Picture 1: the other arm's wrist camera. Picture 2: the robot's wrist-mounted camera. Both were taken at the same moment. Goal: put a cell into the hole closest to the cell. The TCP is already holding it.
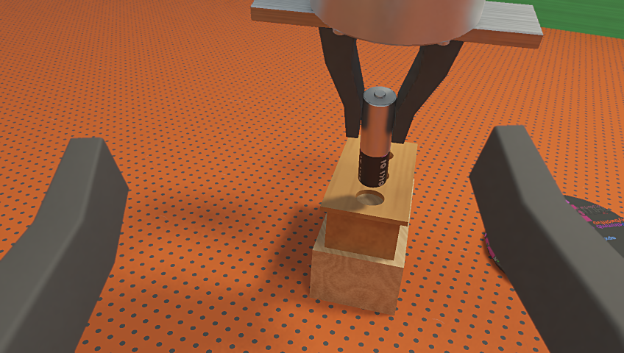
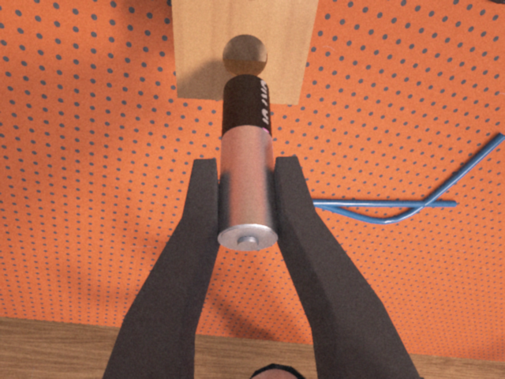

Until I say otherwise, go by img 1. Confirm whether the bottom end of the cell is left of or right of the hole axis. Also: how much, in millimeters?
0.2 mm left
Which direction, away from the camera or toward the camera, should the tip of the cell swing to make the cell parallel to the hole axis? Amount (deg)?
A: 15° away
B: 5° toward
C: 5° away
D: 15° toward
D
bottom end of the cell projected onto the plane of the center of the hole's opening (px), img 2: (244, 72)
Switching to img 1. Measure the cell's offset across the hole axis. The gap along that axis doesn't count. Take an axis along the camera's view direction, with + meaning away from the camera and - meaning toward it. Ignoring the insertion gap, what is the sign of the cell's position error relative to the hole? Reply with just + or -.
-
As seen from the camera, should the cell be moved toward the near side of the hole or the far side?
far
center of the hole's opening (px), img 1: (370, 197)
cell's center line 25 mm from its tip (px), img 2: (246, 155)
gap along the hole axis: 15.0 mm
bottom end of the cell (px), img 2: (246, 92)
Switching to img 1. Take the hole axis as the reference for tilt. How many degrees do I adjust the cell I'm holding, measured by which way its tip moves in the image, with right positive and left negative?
-2°
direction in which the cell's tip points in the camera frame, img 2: [-0.02, -0.84, 0.55]
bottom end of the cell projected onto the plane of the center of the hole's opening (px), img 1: (369, 202)
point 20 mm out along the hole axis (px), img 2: (247, 83)
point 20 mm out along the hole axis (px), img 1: (374, 164)
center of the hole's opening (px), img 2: (245, 57)
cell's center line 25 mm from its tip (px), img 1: (375, 139)
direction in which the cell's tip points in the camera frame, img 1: [0.03, 0.70, 0.72]
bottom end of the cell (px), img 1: (372, 177)
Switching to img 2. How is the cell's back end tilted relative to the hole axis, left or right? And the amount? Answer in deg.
3° left
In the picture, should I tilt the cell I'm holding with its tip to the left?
Yes
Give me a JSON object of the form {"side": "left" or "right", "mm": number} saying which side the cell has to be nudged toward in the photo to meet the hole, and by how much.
{"side": "right", "mm": 0.7}
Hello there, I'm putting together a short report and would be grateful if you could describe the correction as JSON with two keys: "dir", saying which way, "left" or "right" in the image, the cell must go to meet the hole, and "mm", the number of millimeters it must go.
{"dir": "right", "mm": 0.7}
